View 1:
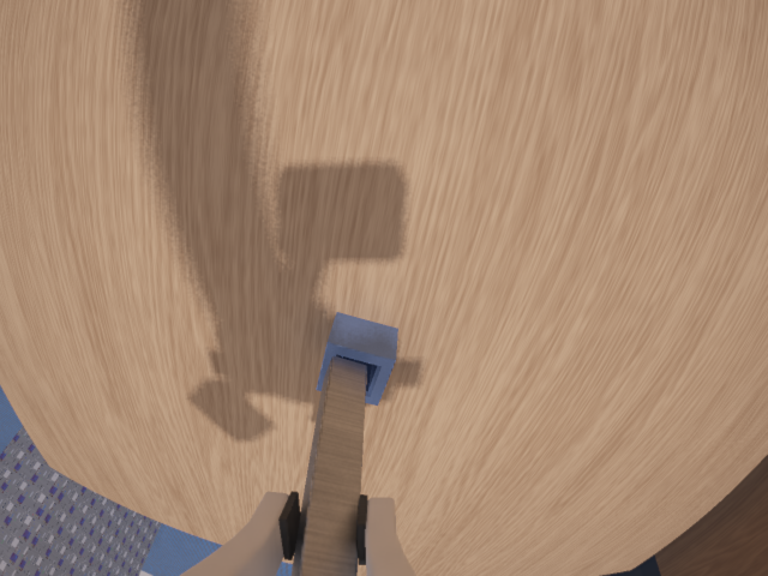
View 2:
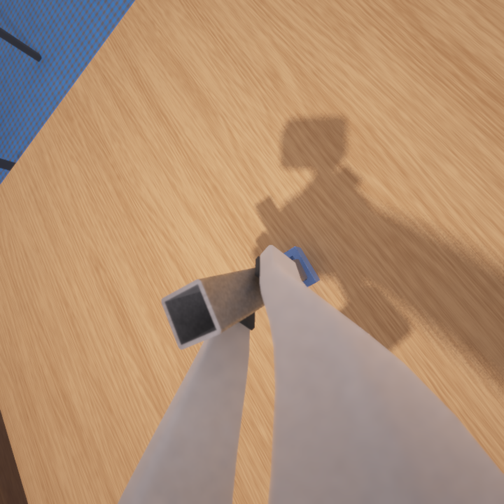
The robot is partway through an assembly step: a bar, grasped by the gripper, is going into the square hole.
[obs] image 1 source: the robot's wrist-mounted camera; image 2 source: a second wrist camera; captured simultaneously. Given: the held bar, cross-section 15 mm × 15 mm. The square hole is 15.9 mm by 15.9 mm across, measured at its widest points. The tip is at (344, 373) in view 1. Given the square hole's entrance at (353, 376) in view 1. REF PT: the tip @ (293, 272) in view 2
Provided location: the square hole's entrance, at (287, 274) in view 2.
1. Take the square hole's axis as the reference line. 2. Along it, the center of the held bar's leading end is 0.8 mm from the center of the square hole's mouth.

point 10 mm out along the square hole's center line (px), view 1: (350, 393)
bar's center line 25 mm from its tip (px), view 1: (339, 418)
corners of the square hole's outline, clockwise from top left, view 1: (339, 358), (377, 368), (367, 394), (331, 384)
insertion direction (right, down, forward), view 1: [0.07, -0.48, 0.87]
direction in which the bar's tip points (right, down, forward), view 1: [0.00, -0.48, 0.88]
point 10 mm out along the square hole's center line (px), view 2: (284, 274)
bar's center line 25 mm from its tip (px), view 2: (283, 277)
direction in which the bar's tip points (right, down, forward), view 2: [0.40, -0.02, 0.92]
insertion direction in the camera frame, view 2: [0.36, 0.03, 0.93]
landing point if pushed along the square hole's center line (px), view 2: (293, 272)
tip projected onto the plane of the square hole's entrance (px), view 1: (345, 372)

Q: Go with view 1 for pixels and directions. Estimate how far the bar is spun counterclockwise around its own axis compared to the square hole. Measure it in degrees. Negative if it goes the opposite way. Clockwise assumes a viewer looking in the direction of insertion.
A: -5

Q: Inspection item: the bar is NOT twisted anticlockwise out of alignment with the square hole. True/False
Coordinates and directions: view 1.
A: True

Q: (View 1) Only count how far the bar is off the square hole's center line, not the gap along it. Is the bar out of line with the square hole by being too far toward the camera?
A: Yes

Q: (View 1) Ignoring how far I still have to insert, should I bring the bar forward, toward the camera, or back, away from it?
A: I should bring it back.

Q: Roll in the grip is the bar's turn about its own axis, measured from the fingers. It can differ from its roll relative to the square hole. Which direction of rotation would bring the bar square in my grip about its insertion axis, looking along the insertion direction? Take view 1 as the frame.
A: Counterclockwise

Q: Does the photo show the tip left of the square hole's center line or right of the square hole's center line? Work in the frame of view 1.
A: left

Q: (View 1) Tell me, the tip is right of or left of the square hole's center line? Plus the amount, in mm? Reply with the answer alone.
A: 3.9 mm left

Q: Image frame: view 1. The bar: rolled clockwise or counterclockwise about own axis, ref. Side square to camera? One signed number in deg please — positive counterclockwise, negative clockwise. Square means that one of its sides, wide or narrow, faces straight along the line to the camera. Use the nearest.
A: -12

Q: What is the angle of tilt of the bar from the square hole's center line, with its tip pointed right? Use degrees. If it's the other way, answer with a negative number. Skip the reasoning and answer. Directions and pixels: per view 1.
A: -4

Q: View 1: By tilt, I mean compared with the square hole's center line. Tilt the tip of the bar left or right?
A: Right

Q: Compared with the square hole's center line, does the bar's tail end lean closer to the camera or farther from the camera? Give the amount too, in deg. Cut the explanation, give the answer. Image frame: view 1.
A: 1 degree closer
